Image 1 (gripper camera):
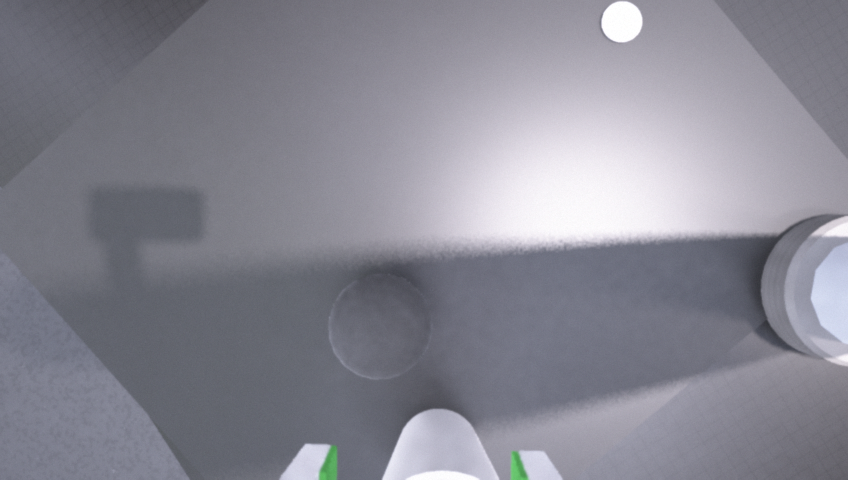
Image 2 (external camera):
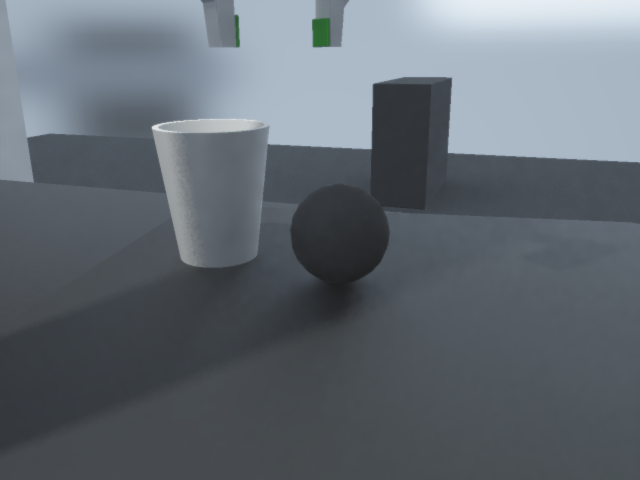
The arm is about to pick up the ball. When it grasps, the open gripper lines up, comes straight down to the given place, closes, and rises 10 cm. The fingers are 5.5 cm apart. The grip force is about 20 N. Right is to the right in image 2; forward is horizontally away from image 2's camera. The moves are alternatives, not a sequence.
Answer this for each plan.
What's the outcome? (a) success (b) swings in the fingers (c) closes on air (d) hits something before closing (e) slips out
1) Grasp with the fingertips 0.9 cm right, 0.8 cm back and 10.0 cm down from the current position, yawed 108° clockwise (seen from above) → d
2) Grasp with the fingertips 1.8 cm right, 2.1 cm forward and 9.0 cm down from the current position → e
